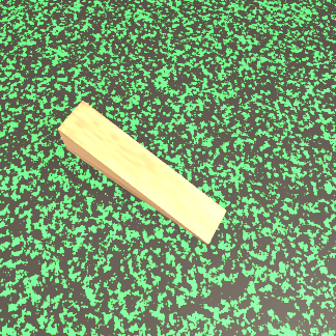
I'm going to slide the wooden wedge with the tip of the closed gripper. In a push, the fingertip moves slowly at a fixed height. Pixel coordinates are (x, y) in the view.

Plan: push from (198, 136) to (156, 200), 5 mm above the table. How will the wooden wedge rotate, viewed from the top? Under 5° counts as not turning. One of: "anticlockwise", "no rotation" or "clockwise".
clockwise
